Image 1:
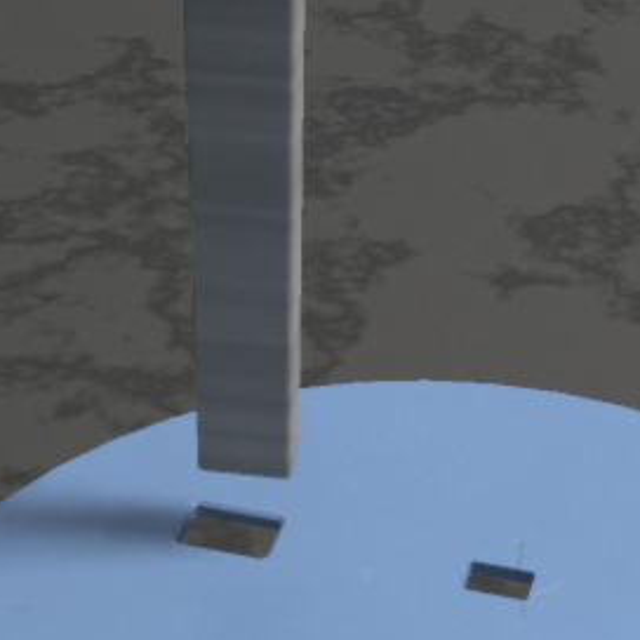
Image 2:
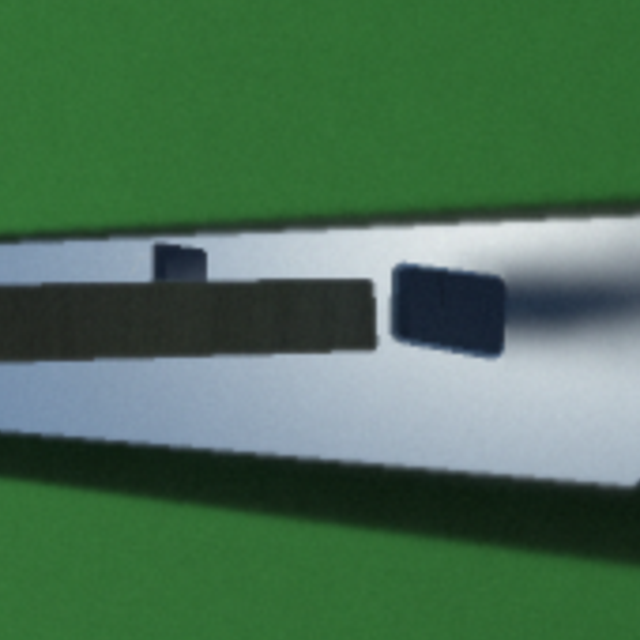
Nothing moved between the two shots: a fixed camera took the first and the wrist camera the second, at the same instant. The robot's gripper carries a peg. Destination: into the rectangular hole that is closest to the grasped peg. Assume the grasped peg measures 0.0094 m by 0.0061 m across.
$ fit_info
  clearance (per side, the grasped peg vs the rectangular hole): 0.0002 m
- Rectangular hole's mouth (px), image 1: (229, 529)
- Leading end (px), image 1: (248, 457)
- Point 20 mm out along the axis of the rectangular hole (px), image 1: (223, 373)
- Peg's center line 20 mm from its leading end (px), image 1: (247, 299)
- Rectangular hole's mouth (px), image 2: (446, 309)
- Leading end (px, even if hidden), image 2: (331, 314)
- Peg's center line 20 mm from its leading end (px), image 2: (137, 319)
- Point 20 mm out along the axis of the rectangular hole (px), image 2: (262, 327)
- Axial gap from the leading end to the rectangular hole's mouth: 10.0 mm
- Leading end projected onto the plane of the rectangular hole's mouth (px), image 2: (420, 305)
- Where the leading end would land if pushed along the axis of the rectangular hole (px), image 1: (250, 533)

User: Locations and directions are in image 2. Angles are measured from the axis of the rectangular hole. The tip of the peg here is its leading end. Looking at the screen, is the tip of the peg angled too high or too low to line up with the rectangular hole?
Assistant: Too low

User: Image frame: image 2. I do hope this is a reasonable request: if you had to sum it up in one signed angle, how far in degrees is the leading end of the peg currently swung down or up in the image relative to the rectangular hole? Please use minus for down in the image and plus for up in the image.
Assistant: -3°

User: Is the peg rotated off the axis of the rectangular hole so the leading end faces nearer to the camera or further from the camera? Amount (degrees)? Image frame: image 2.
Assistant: Nearer, 1°

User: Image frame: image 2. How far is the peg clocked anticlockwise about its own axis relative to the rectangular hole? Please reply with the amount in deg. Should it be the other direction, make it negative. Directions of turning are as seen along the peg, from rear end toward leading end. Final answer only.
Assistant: 8

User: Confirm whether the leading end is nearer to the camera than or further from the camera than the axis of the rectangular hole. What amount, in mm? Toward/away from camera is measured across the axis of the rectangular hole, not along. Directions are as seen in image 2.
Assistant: Further, 2.3 mm

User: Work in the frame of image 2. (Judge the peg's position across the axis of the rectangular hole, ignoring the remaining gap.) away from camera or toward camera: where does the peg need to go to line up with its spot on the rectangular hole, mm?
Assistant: toward camera, 2.3 mm
